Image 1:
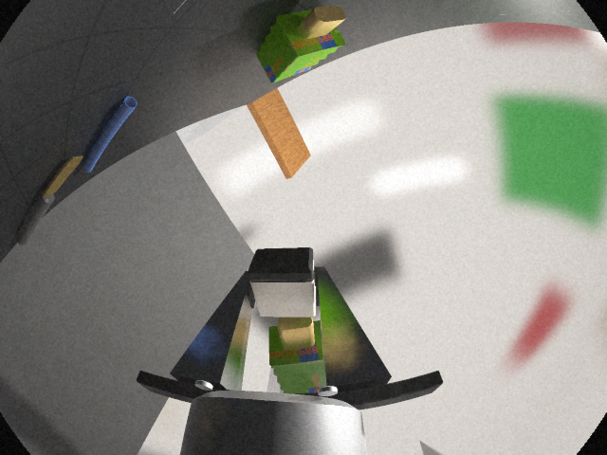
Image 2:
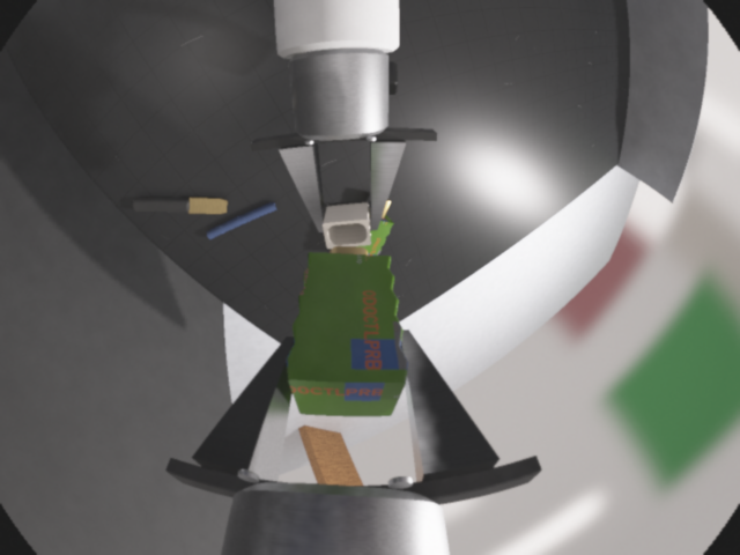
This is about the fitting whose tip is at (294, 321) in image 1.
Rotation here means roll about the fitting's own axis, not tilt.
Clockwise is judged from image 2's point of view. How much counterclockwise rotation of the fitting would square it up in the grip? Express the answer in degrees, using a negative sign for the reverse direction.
9.5

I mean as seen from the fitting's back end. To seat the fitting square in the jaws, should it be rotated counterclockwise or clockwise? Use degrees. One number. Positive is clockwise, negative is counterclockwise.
-9.5

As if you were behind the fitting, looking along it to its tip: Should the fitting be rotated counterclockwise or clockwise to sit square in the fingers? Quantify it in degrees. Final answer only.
9.5 degrees counterclockwise

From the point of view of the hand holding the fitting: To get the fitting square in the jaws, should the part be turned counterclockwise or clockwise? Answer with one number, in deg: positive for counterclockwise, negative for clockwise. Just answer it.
9.5
